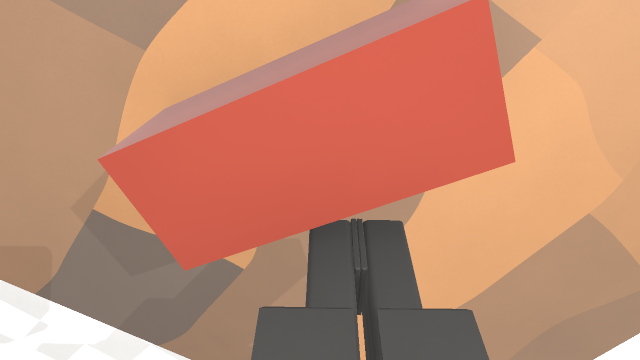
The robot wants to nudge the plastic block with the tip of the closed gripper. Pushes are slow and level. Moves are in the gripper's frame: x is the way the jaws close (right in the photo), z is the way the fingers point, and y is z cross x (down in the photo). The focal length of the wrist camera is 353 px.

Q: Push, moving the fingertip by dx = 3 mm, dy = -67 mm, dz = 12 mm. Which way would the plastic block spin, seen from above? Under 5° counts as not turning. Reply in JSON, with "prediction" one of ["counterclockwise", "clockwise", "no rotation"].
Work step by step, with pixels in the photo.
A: The push goes from (354, 243) to (378, 20).
In the photo, it goes mostly up.
The center of mass is at (308, 130). Projected to the push's height, it's at (307, 141).
The push's line passes right of the center of mass.
Pushing up, right of the center of mass, turns it counterclockwise.
Answer: {"prediction": "counterclockwise"}

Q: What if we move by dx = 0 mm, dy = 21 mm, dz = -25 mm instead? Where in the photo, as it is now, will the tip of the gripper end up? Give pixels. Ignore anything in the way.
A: (355, 348)

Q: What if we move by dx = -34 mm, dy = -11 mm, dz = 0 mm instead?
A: (248, 219)

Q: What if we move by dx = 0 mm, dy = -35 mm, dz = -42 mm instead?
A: (379, 294)

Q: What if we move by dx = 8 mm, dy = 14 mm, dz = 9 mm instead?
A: (371, 250)

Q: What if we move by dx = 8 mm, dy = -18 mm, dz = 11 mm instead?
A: (379, 182)
